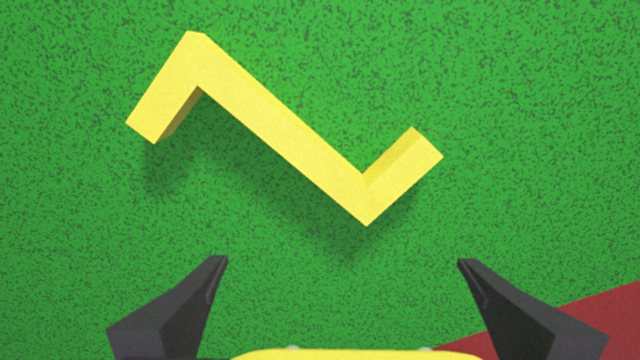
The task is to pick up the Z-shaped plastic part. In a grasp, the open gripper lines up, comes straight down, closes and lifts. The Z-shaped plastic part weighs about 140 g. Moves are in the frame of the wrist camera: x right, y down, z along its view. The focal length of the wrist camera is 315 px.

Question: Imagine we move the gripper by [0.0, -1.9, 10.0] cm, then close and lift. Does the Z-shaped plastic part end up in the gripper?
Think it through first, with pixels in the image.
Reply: Open fingertips: [265, 201] and [400, 203]
Their height above the table: 0.9 cm
Way in: clear.
The fingers overlap it by 1.8 cm from their tips.
They only catch its edge, so the first finger pushes it aside.
Answer: No.

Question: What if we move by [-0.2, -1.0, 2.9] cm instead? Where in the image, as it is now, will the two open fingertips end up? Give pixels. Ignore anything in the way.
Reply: [240, 227] and [430, 229]

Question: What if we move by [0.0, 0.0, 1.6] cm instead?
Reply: [237, 250] and [442, 252]

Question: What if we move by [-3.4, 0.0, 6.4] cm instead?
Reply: [205, 234] and [363, 236]
